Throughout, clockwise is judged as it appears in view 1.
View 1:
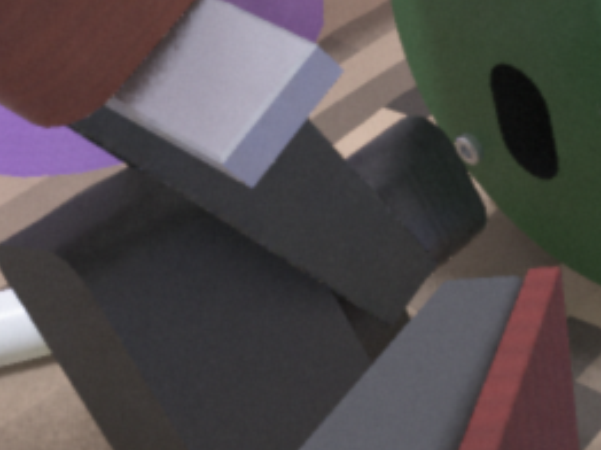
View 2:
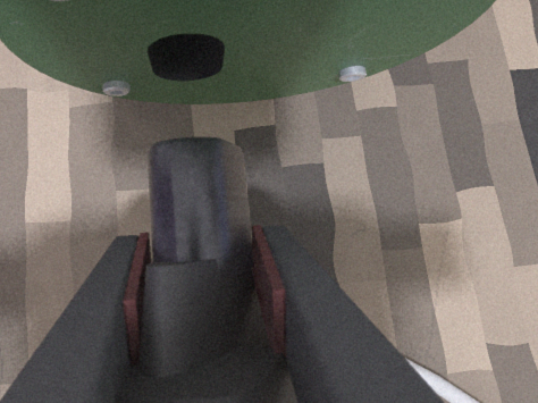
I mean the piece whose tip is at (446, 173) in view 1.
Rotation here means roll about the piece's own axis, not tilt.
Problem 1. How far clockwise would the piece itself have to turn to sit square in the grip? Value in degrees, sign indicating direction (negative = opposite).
+22
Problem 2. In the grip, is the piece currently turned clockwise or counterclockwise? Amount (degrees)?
Counterclockwise, 22 degrees
